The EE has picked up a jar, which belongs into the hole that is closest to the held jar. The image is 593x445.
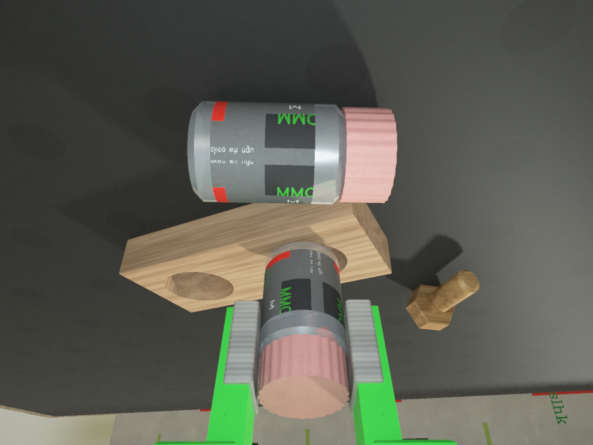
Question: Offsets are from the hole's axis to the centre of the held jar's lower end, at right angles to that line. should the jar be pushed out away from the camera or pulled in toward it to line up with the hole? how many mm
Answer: pushed out away from the camera, 5.4 mm
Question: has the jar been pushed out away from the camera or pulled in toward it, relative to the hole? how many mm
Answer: pulled in toward the camera, 5.4 mm
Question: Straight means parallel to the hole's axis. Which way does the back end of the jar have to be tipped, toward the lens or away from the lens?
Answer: Away from the lens
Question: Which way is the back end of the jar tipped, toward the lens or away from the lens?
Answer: Toward the lens
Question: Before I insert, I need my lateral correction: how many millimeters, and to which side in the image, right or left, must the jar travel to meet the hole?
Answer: 2.7 mm, right
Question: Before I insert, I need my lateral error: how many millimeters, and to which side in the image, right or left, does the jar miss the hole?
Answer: 2.7 mm, left
